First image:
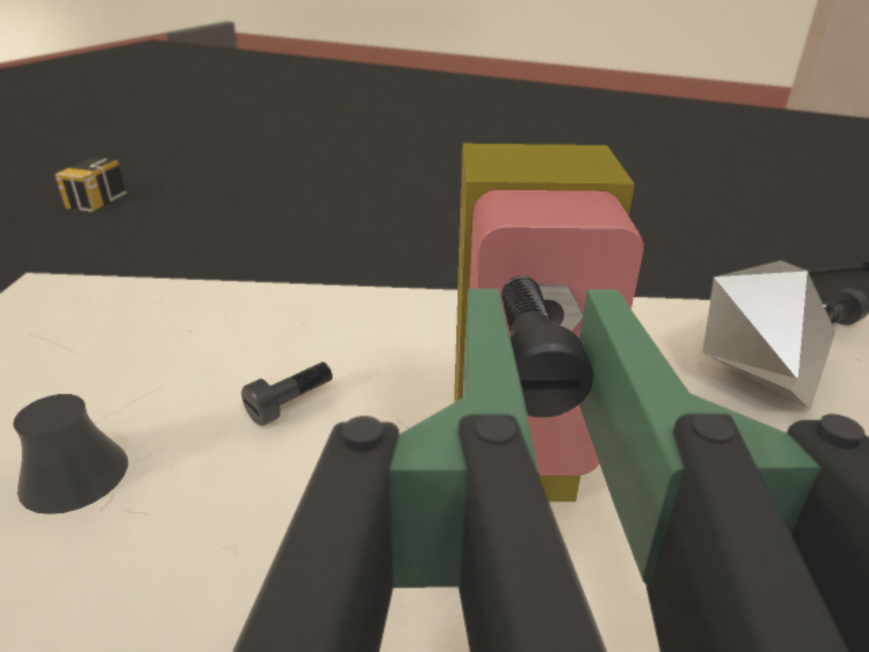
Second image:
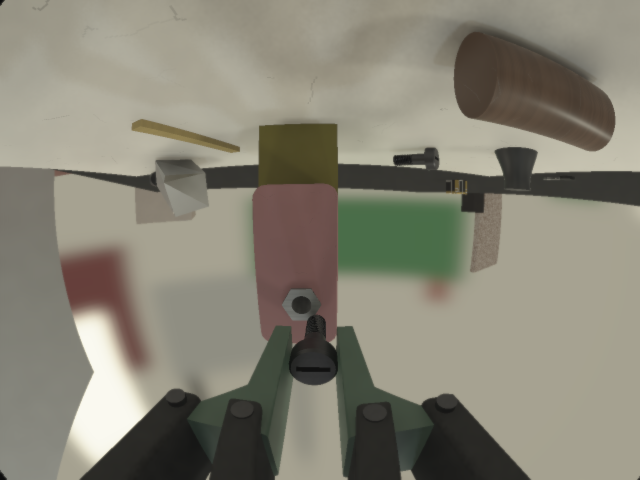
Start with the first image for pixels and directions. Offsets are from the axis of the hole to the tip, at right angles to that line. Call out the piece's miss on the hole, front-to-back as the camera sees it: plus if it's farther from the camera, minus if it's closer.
-8.4 mm
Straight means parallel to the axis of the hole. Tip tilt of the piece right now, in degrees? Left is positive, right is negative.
+2°
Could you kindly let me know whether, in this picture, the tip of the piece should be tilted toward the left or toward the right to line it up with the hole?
The tip should be tilted toward the right.
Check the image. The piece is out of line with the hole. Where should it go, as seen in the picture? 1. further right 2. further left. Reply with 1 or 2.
1
